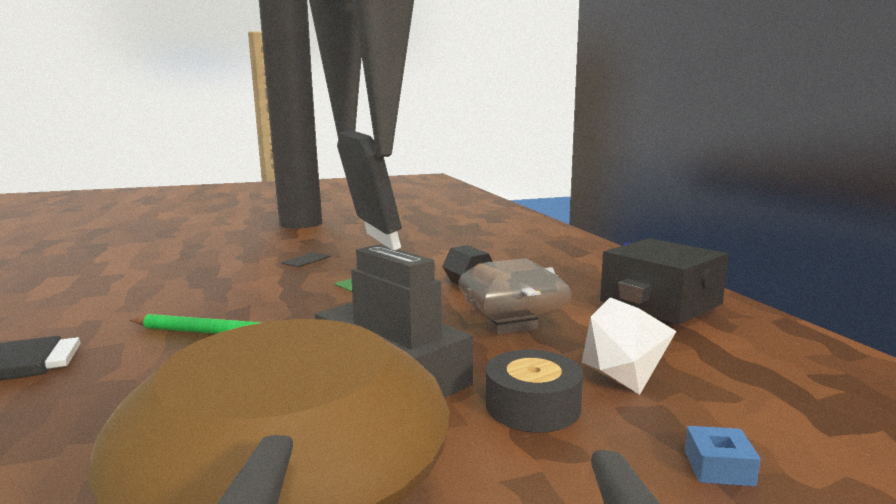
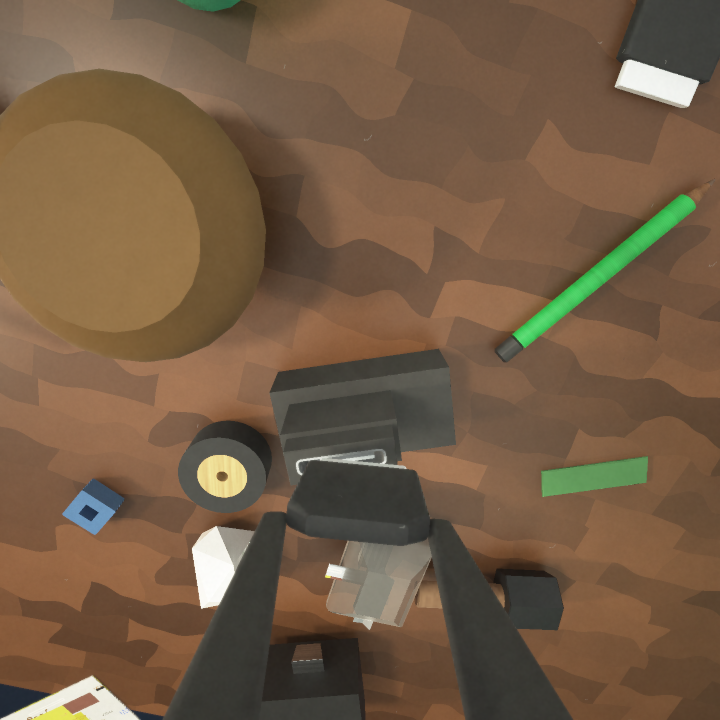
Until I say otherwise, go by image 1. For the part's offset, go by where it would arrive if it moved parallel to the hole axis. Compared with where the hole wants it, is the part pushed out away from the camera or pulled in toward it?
Pushed out

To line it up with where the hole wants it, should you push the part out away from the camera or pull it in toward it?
Pull in

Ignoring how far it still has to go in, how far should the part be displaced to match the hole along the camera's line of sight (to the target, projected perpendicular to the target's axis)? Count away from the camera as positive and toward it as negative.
-6.1 mm

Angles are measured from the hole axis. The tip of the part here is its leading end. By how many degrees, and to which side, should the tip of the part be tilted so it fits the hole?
11.9° to the left

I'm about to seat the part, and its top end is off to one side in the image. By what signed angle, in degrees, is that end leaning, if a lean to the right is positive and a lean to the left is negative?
-11.9°

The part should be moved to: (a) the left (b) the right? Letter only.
b

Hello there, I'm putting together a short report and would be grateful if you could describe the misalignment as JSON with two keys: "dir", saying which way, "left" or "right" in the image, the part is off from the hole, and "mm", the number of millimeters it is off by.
{"dir": "left", "mm": 4.3}

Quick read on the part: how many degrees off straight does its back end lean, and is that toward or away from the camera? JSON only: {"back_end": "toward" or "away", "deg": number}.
{"back_end": "toward", "deg": 10.0}

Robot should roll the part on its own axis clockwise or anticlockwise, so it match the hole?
anticlockwise
